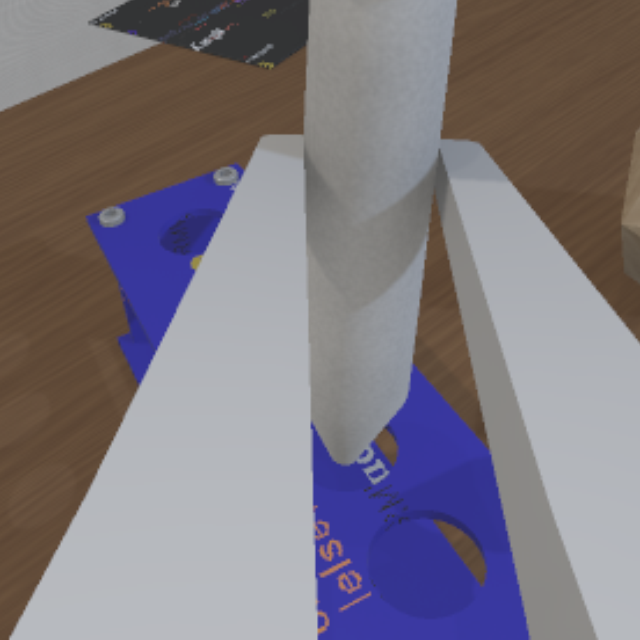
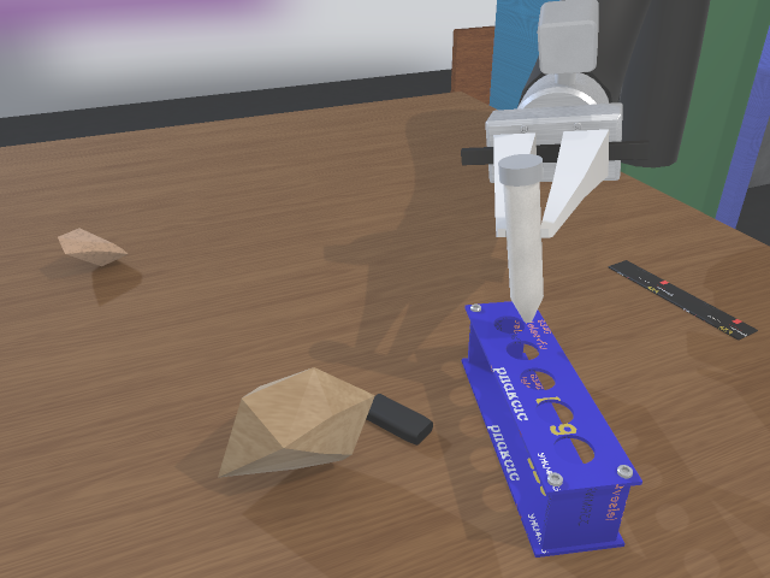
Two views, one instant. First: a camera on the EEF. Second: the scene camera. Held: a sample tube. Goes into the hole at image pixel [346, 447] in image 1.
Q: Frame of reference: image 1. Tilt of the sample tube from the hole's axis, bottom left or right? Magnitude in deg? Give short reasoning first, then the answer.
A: Bottom at (344, 453)
50 mm back along its center line: (366, 191)
If it were straight, that would be at (313, 194)
The difference has a component of 52.8 px right
At about 7.44 px/mm, that's 52.8 / 7.44 = 7.1 mm
Its back end leans asin(7.1 / 50) = 8° that way, so its bottom points left
Answer: 8° left

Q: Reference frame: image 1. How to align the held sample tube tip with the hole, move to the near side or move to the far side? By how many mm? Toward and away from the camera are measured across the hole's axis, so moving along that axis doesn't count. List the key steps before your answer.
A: Image 1: bottom at (344, 453), hole at (346, 447)
Image 2: bottom at (528, 320), hole at (522, 350)
Let g be the gap along the axis, d the offset away from image 1's camera, and s the offset to the right in image 1
s ≈ -0.5 mm
In image 1 it looks -0.9 mm out along the axis: 0.65 g + 0.76 d = -0.9
In image 2 it looks 16.5 mm out along the axis: 0.81 g - 0.59 d + 0.02 s = 16.5
Solving: g = 12.0 mm, d = -11.5 mm
Answer: 11.5 mm to the far side
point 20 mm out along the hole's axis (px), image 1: (336, 363)
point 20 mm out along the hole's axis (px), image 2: (526, 320)
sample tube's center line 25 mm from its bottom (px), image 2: (526, 281)
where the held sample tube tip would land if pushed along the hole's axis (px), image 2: (525, 338)
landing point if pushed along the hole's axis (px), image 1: (350, 504)
